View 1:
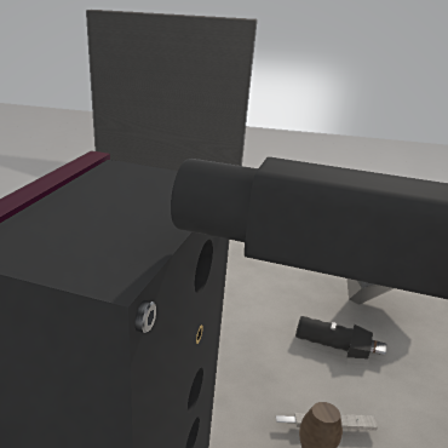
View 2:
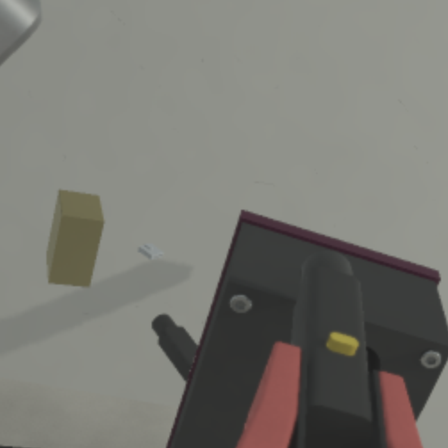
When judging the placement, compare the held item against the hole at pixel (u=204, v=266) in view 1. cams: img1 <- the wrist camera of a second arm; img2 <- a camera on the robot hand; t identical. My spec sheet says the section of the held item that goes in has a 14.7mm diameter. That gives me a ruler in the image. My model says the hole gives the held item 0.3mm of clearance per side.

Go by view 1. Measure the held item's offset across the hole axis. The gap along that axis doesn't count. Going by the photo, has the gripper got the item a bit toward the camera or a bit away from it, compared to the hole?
A bit toward the camera, 29.8 mm.
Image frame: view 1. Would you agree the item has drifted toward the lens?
Yes
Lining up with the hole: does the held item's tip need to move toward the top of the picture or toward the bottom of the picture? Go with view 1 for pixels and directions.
Down
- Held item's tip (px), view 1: [183, 194]
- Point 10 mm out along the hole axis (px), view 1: [239, 274]
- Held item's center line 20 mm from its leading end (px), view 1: [278, 211]
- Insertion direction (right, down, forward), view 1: [-0.94, -0.22, 0.27]
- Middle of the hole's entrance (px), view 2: [355, 365]
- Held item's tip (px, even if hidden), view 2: [326, 272]
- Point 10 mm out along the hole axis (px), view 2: [357, 384]
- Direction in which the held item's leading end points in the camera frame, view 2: [0.00, -0.46, 0.89]
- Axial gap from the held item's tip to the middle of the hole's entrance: 0.2 mm
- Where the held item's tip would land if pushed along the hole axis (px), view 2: [326, 271]
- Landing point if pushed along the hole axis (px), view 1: [182, 193]
